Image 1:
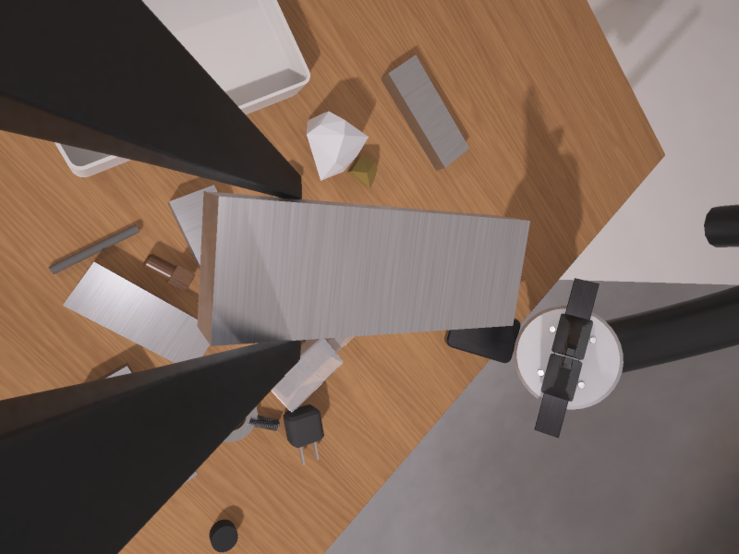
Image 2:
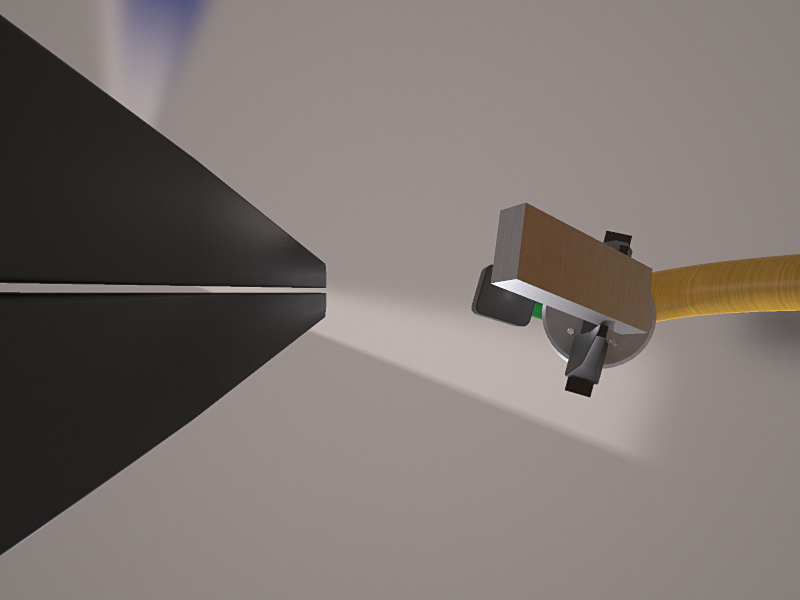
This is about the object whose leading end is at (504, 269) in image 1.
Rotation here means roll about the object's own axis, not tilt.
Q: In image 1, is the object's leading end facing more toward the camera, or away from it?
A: away

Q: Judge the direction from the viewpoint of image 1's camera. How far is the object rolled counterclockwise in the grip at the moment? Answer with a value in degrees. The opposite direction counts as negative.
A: -11

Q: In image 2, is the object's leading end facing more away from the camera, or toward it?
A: toward
